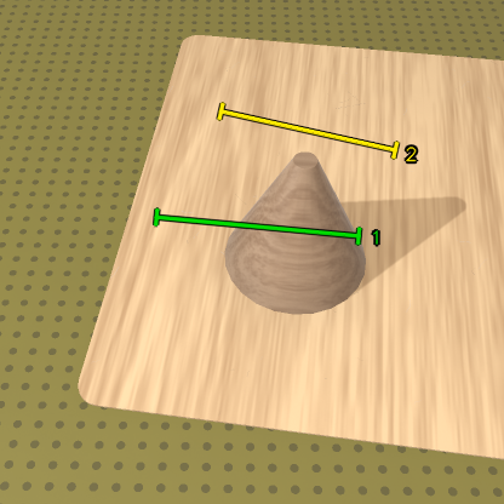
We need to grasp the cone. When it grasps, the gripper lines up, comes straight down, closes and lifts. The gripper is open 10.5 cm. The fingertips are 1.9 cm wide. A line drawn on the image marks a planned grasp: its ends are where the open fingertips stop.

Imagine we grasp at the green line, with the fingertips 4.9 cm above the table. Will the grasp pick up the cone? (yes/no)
no
